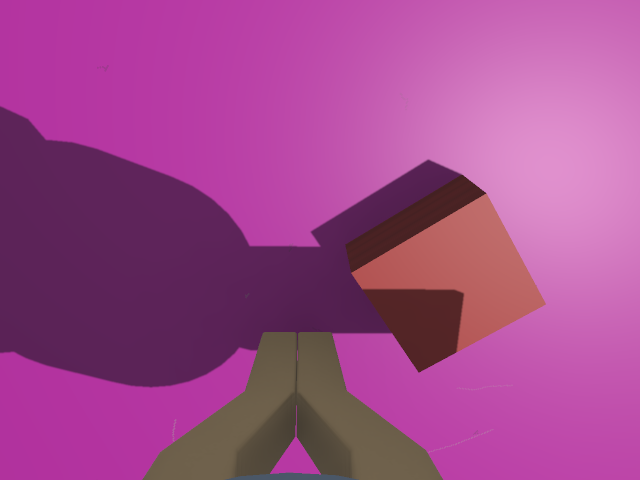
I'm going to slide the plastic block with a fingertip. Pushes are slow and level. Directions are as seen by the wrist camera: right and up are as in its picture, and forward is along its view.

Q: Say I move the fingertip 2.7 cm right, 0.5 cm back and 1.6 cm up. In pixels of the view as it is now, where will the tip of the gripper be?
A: (404, 294)

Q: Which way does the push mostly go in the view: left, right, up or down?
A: right

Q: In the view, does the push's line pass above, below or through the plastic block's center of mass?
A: Through it

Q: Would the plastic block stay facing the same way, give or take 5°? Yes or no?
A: Yes
